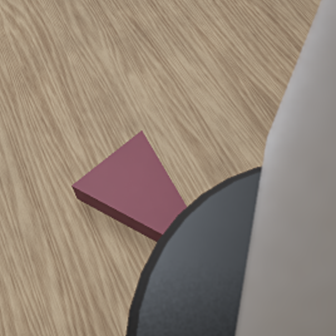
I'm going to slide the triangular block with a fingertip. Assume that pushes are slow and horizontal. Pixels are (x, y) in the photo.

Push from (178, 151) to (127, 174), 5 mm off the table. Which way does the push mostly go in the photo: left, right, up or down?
left

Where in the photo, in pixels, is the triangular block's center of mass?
(142, 196)

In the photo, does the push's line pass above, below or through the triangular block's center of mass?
Above it

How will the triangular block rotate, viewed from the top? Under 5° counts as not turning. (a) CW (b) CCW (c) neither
b
